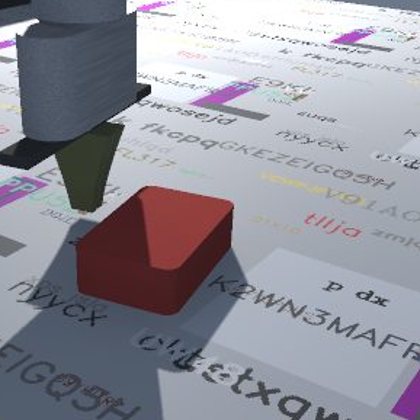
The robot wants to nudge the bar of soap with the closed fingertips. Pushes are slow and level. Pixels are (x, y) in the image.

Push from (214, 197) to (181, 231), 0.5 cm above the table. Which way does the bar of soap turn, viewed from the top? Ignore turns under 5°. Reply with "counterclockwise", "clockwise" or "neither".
neither
